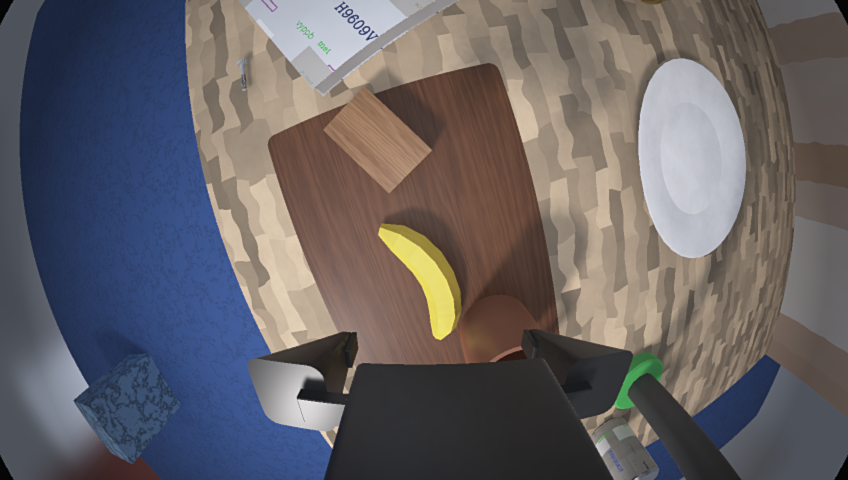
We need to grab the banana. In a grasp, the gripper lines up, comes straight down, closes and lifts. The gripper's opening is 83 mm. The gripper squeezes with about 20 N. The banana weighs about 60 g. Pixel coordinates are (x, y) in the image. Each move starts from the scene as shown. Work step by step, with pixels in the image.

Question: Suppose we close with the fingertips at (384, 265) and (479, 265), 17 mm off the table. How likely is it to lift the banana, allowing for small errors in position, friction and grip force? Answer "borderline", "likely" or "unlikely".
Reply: Way in: clear.
The fingers overlap it by 10 mm from their tips.
They meet a corner or a slope.
That's too steep for friction to hold.
Answer: unlikely

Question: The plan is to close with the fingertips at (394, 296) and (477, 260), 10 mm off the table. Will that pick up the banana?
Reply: Way in: clear.
The fingers overlap it by 17 mm from their tips.
Width at the pads: 31 mm
Once gripped, the pads press on it head-on.
Weight: about 60 g
Center of mass: (431, 280), 6 mm horizontally from the middle of where it's gripped
The pads can hold that.
Answer: Yes.
